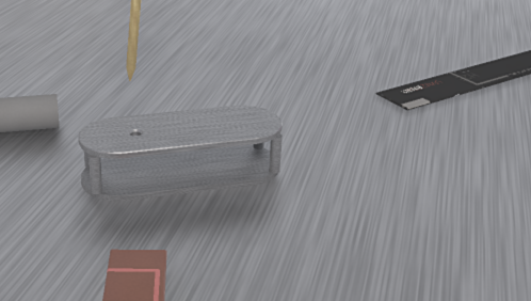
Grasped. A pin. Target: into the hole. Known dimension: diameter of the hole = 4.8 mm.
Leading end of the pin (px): (129, 81)
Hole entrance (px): (135, 132)
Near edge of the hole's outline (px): (135, 135)
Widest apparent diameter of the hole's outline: 11 px
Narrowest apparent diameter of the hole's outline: 5 px
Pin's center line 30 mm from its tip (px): (135, 12)
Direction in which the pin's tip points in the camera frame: [-0.09, 0.91, 0.40]
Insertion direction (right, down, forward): [0.00, 0.90, 0.43]
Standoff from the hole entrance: 26 mm
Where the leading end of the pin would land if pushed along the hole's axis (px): (131, 136)
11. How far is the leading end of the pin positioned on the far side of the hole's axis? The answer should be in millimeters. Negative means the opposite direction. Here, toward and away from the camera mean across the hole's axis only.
-4
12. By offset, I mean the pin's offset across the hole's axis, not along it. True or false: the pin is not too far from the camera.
True
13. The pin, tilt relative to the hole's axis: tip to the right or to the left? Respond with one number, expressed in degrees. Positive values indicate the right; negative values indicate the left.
-5.6
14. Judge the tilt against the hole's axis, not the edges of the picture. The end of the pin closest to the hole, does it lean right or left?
It leans left.
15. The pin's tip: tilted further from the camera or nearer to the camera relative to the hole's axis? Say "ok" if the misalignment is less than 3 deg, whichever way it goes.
ok
